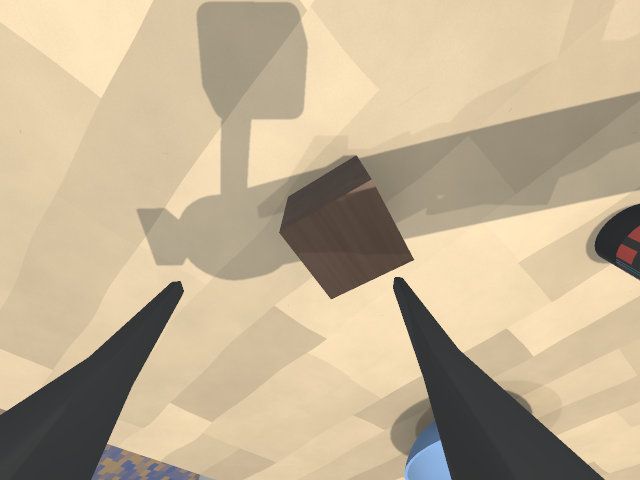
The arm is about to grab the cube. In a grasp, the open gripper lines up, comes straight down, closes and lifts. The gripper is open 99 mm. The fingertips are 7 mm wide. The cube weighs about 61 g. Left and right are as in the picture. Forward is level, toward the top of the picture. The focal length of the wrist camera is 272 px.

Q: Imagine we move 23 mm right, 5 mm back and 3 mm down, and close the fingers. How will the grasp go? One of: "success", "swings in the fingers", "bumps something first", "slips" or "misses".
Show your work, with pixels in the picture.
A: Open fingertips: (234, 289) and (436, 285)
Their height above the table: 51 mm
Way in: clear.
Between the pads: nothing. They close 4 mm short of it.
Answer: misses
